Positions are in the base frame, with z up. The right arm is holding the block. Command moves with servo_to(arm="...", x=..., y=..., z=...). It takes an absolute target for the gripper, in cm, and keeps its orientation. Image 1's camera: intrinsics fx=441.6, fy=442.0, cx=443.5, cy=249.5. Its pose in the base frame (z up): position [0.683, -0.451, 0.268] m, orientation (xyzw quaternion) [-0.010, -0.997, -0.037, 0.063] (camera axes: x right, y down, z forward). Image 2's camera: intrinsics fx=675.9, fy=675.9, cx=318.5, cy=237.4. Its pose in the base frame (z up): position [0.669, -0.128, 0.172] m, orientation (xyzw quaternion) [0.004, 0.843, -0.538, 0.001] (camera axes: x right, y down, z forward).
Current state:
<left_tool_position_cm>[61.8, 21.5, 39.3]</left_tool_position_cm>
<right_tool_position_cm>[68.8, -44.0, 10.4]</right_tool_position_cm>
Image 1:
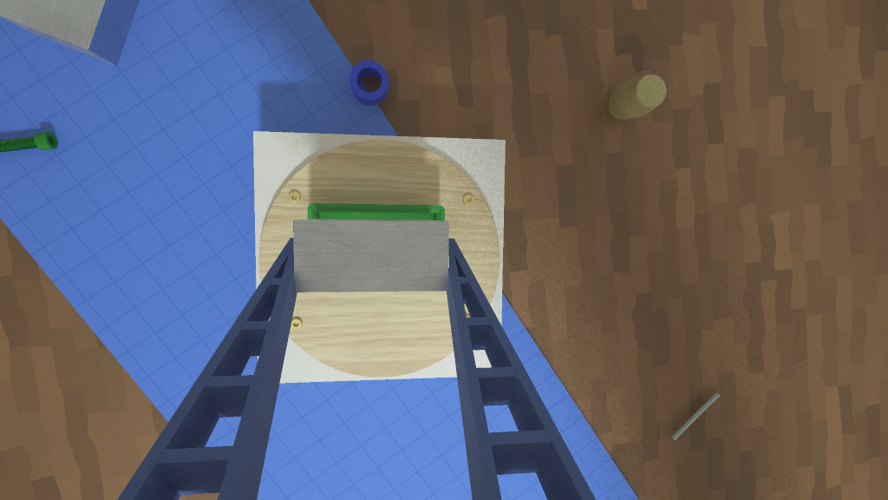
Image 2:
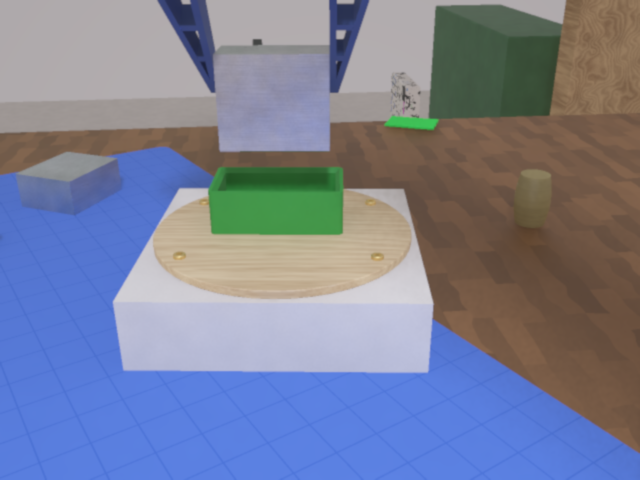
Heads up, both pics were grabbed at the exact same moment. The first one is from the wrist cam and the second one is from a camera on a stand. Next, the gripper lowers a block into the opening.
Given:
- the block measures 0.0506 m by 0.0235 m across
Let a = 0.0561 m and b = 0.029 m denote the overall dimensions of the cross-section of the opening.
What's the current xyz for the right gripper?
[68.8, -44.0, 10.4]
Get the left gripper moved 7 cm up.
servo_to(arm="left", x=61.8, y=21.5, z=46.3)
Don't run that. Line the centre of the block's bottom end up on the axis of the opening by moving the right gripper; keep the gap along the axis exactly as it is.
servo_to(arm="right", x=68.8, y=-44.1, z=10.4)
